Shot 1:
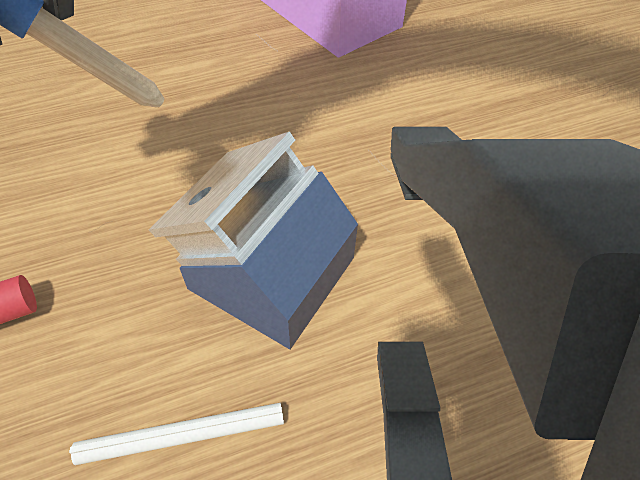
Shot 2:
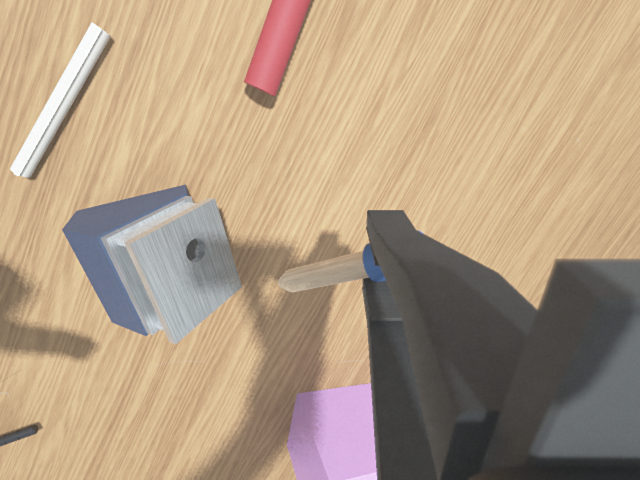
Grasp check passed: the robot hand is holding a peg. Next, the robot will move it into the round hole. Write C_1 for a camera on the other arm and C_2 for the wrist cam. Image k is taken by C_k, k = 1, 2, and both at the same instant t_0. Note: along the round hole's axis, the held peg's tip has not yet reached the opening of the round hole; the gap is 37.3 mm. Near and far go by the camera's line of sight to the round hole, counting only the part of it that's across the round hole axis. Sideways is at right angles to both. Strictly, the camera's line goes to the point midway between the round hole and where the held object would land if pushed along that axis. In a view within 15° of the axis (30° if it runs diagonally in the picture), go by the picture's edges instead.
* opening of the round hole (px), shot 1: (199, 195)
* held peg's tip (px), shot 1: (161, 102)
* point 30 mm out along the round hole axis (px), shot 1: (152, 139)
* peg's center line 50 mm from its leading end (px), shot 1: (47, 29)
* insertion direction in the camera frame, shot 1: [0.54, 0.72, 0.43]
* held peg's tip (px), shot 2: (281, 282)
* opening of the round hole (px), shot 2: (196, 250)
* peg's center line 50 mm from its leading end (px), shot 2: (363, 264)
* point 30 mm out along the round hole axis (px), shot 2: (240, 258)
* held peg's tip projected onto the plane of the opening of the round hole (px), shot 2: (228, 271)
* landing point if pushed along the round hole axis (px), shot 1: (214, 169)
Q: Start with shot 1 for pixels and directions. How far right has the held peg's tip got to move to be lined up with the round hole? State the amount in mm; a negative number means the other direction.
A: -12.6
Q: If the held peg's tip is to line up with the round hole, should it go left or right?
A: left
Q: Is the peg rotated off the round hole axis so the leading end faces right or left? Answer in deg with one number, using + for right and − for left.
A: 20
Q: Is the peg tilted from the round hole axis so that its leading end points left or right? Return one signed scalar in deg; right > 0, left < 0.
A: 20
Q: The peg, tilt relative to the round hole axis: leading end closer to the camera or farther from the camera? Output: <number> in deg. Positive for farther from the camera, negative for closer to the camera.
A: 9
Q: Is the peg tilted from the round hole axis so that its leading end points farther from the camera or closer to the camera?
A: farther
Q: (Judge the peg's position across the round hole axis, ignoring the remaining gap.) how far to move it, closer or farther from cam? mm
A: closer, 23.8 mm
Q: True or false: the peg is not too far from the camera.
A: False
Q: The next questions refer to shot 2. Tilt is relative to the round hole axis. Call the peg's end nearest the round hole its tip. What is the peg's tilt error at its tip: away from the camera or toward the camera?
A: The tip is off by 13° away from the camera.
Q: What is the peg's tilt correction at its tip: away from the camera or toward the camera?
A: The tip needs 13° toward the camera.
